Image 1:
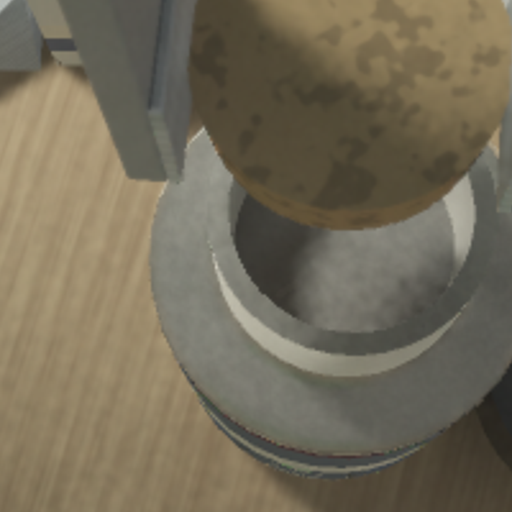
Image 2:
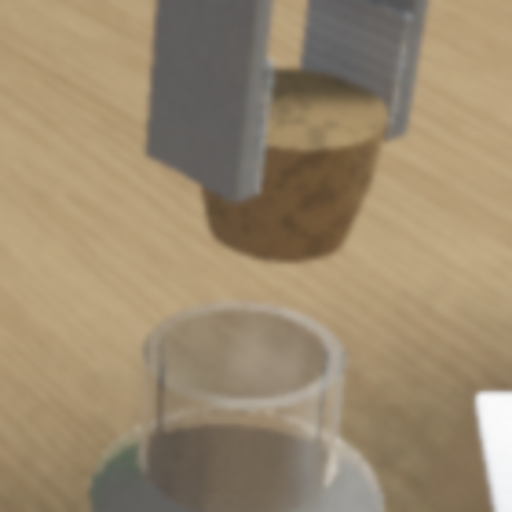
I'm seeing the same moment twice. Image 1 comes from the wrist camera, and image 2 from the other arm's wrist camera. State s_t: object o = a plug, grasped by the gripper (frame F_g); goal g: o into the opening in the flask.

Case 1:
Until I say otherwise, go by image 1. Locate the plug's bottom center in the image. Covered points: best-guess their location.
[343, 124]

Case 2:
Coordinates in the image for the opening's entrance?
[350, 209]

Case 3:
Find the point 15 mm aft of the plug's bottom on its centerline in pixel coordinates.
[347, 77]

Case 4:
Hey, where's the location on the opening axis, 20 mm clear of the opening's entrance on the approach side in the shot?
[358, 171]

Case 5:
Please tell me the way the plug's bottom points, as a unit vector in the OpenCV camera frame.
[0.08, 0.33, 0.94]

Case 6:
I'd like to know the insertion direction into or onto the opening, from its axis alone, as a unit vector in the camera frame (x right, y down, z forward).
[0.07, 0.29, 0.95]

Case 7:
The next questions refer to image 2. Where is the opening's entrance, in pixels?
[243, 352]

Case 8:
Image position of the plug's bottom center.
[277, 227]

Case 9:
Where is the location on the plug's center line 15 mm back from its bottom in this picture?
[286, 146]

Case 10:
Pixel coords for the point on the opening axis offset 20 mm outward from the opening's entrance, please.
[250, 252]

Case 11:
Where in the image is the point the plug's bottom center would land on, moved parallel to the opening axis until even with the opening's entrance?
[267, 356]

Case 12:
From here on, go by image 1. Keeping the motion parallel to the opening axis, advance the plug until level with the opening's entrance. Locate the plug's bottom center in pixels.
[335, 178]

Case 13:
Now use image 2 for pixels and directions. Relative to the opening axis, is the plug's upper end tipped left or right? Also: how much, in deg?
Right, 2 deg

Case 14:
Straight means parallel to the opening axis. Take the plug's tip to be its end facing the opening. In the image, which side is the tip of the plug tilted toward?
Left

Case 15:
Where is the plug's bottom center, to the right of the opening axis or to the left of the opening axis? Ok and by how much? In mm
Right, 4.2 mm

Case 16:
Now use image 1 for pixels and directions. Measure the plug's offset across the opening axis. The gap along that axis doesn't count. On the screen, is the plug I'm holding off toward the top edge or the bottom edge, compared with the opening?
top
